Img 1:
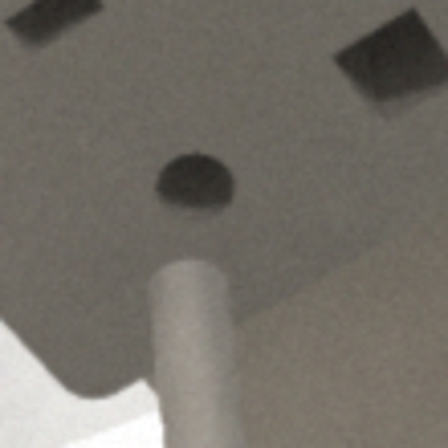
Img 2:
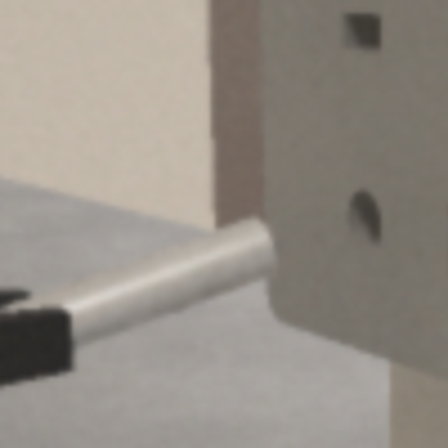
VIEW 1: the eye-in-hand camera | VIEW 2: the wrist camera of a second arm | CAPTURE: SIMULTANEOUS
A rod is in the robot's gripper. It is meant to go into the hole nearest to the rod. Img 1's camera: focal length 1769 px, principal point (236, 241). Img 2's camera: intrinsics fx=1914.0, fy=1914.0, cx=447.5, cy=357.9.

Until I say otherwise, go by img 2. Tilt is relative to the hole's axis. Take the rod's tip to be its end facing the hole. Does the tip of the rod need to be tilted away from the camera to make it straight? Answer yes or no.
yes
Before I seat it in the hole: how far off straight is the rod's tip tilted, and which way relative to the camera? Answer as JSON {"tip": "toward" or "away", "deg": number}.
{"tip": "toward", "deg": 7}
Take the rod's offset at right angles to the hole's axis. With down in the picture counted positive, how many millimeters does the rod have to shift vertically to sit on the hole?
-1 mm
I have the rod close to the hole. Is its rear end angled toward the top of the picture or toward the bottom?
Bottom
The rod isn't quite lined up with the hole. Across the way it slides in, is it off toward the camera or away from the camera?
away
